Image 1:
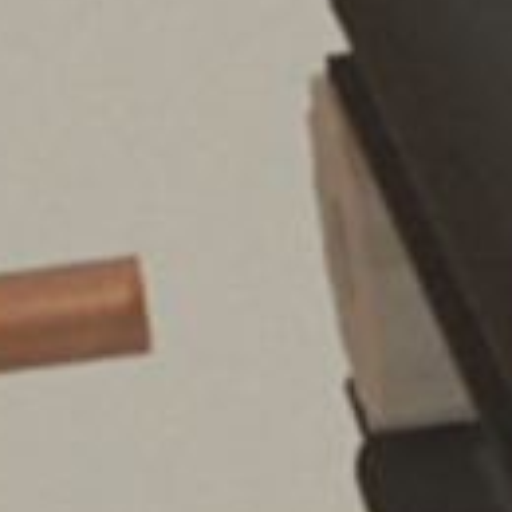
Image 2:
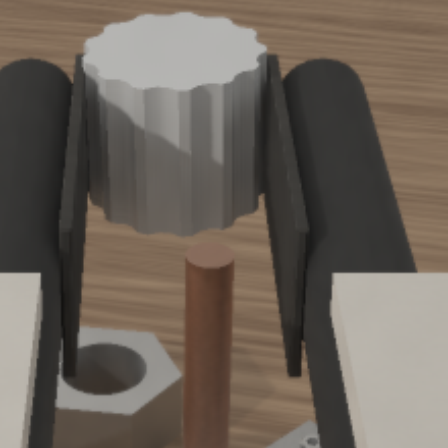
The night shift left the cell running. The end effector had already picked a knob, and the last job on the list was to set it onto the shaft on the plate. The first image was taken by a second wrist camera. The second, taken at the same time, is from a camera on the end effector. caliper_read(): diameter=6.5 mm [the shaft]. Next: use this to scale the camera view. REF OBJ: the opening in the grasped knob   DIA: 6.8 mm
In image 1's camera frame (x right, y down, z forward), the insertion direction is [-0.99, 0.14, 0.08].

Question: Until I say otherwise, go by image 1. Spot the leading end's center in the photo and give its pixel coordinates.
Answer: (342, 250)

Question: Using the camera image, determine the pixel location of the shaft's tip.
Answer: (144, 303)

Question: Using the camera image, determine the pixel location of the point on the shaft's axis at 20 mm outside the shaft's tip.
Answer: (458, 261)

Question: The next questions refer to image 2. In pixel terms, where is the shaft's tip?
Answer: (209, 255)

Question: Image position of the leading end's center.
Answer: (176, 190)

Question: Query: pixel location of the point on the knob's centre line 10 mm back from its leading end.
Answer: (175, 120)

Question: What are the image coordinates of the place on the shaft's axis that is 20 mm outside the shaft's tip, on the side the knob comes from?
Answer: (212, 120)

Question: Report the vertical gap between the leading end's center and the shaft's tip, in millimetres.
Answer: 12.1

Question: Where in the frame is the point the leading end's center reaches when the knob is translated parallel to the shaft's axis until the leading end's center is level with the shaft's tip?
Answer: (175, 271)

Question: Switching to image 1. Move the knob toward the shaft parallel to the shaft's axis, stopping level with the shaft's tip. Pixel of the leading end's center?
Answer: (144, 277)

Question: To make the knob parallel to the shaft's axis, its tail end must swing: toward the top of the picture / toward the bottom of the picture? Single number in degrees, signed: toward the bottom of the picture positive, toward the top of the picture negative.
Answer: +1

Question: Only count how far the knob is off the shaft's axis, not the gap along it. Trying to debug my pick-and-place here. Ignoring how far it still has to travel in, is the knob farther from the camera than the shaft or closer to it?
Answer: Closer

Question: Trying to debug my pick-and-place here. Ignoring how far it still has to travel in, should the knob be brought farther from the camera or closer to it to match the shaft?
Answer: Farther
